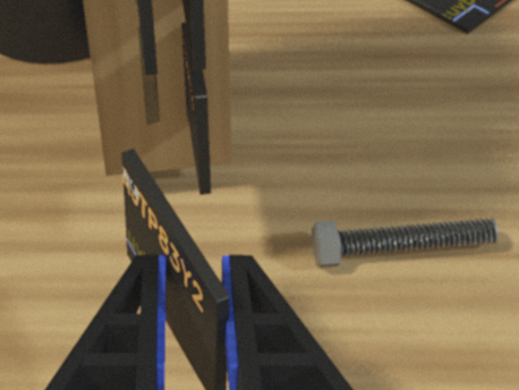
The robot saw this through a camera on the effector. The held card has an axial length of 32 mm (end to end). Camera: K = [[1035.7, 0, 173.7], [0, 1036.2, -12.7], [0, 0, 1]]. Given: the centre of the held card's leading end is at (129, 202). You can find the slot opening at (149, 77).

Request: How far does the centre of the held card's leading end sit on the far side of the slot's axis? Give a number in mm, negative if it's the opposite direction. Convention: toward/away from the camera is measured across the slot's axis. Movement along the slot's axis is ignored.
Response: +1.3

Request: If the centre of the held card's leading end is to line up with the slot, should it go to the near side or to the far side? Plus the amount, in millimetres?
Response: 1.3 mm to the near side

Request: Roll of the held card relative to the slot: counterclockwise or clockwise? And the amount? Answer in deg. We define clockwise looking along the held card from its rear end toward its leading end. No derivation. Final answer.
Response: 3° clockwise

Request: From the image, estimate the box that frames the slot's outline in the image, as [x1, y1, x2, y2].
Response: [137, 25, 160, 125]

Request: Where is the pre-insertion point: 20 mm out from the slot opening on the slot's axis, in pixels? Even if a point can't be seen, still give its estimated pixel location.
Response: (158, 156)

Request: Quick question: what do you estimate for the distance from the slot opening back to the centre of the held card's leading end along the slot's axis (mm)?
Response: 28.4

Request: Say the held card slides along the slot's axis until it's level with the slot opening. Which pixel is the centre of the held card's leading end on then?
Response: (120, 85)
